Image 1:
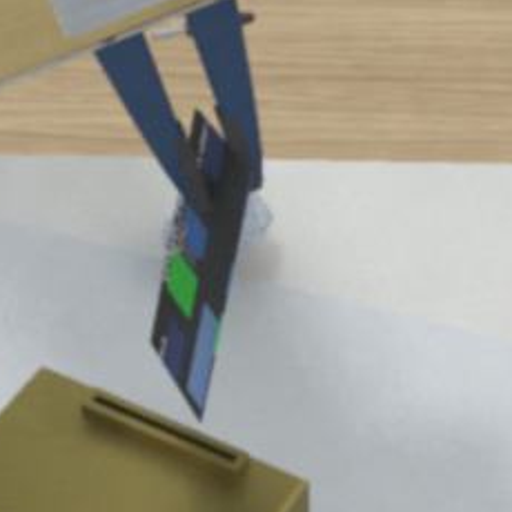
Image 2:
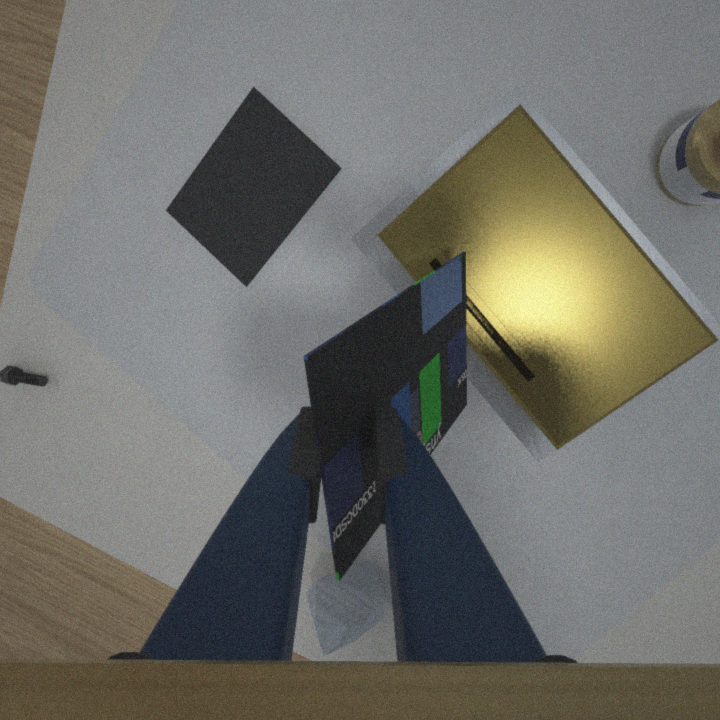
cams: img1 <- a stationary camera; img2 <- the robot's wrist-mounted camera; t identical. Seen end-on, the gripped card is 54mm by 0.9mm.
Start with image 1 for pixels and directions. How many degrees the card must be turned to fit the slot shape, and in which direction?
41° counterclockwise
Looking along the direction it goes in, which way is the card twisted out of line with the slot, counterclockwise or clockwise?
It's twisted 41° clockwise out of line.
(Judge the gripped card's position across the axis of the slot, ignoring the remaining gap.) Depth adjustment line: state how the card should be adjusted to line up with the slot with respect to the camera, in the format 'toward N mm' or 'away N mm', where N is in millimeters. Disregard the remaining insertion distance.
toward 4.0 mm
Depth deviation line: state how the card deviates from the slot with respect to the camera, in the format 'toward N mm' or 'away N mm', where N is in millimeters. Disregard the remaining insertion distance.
away 4.0 mm
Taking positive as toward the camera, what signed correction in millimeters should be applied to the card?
+4.0 mm
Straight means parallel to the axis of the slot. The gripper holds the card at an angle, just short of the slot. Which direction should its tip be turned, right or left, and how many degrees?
Right, 14 degrees
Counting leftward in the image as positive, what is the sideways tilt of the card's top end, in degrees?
-14°
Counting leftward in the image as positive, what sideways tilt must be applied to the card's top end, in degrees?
14°
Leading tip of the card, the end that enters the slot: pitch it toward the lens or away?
Away
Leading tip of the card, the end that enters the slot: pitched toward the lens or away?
Toward the lens
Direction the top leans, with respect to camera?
Away from the camera.
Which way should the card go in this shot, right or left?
It should go left.
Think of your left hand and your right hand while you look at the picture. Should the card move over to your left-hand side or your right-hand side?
It should move over to the left-hand side.
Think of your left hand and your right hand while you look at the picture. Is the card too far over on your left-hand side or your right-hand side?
It's too far over on the right-hand side.
